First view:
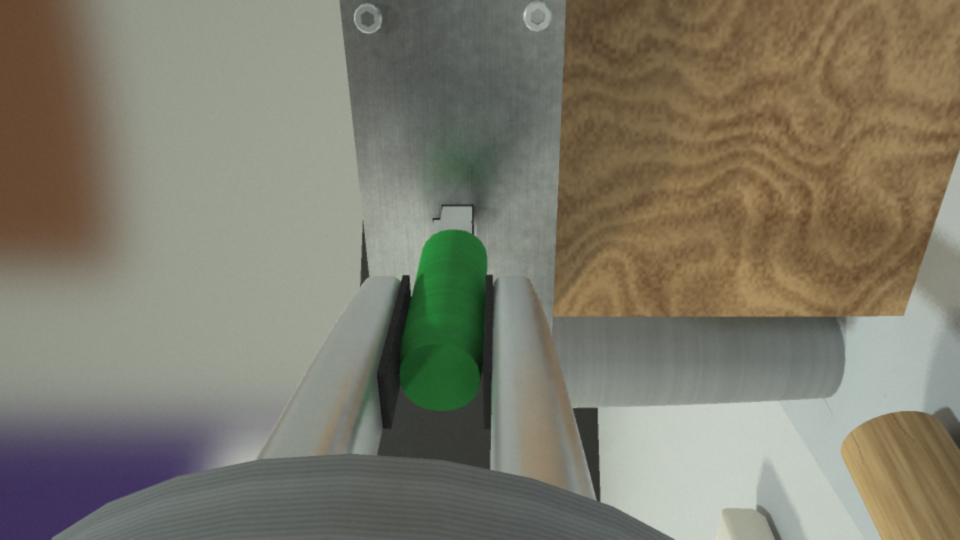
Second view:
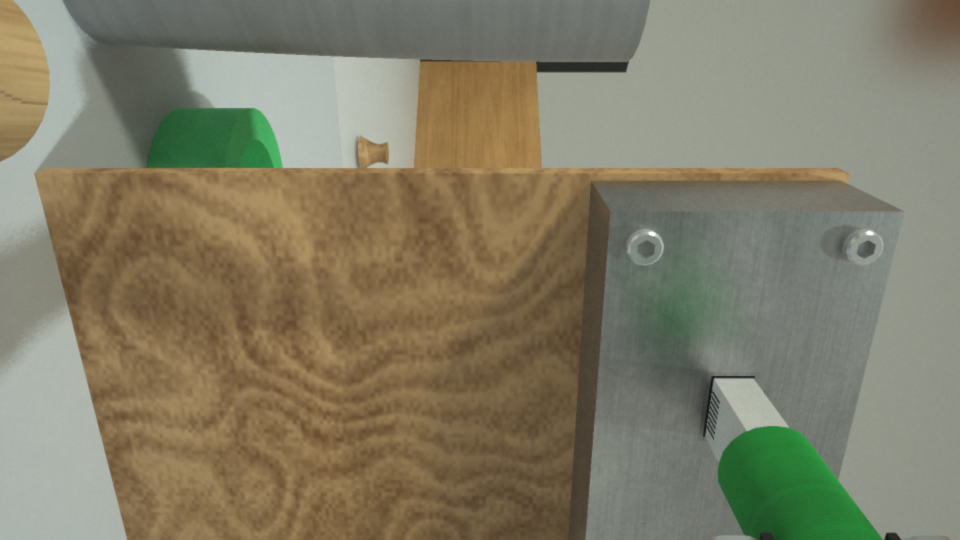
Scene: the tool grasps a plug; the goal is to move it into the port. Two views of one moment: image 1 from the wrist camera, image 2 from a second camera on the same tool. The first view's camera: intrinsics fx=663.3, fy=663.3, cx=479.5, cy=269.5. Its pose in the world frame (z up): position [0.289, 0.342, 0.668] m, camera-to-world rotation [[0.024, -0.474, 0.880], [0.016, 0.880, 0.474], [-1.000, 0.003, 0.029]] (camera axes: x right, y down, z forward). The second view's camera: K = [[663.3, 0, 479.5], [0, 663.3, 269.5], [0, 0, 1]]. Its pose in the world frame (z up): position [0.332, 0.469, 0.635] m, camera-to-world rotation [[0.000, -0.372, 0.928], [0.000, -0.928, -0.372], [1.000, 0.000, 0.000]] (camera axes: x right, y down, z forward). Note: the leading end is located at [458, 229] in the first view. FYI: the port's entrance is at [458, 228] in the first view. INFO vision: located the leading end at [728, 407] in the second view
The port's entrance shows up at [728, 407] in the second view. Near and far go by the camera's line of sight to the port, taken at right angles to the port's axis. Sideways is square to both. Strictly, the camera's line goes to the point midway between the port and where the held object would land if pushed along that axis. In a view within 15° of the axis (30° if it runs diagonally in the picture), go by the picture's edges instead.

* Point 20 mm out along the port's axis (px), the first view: [453, 270]
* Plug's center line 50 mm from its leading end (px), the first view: [442, 357]
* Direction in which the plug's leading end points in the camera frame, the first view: [0.02, -0.48, 0.88]
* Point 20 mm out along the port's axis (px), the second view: [777, 486]
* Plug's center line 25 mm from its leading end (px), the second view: [792, 511]
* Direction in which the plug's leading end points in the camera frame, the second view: [0.00, -0.37, 0.93]
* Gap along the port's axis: 0 mm
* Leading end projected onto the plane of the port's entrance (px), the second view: [728, 407]
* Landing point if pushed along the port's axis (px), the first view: [458, 228]

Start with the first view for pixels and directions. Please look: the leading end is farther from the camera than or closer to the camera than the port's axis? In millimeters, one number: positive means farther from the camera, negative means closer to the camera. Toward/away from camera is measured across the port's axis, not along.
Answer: 0

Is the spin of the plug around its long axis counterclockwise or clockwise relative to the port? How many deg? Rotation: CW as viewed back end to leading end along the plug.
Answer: 0 deg

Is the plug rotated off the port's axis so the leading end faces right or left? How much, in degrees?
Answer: 0 deg

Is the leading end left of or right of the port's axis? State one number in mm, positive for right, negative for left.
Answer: 0

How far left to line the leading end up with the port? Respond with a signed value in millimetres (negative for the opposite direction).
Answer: 0

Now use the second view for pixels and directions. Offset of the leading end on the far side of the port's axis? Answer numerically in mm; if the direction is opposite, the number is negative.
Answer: 0
